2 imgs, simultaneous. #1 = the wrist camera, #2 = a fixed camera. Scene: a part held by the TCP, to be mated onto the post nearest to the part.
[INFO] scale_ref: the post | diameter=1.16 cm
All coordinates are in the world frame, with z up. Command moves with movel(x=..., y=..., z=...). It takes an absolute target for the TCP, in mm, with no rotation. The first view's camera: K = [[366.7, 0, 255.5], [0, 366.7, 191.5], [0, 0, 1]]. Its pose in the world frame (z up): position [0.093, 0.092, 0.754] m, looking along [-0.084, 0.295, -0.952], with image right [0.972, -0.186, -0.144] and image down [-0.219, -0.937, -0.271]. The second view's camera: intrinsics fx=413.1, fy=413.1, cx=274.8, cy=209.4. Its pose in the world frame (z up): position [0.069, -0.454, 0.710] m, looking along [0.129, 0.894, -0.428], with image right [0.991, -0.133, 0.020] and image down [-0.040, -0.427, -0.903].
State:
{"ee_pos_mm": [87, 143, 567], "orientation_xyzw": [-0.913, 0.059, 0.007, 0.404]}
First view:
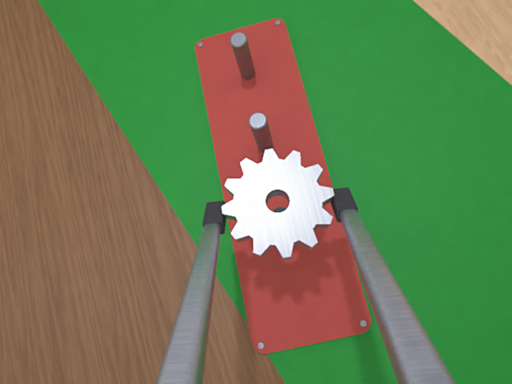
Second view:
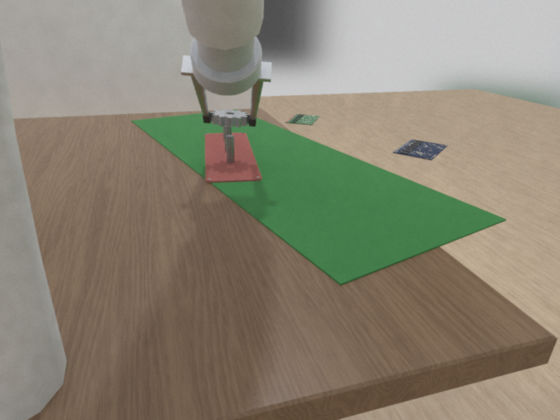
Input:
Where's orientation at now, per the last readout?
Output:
[-0.913, 0.059, 0.007, 0.404]
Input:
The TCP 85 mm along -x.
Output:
movel(x=2, y=143, z=567)
